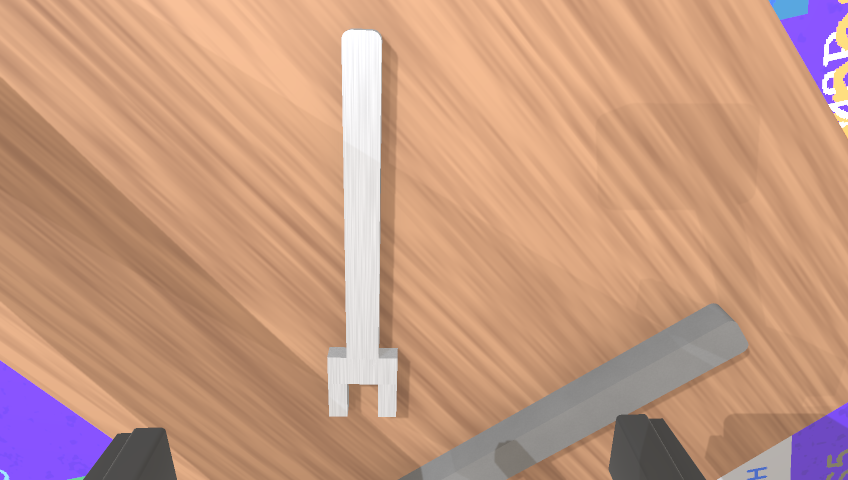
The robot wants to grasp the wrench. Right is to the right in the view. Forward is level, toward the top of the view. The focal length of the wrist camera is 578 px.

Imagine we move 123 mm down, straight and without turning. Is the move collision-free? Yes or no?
Yes

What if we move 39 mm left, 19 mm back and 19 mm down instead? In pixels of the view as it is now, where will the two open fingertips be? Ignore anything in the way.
(47, 459) and (410, 449)
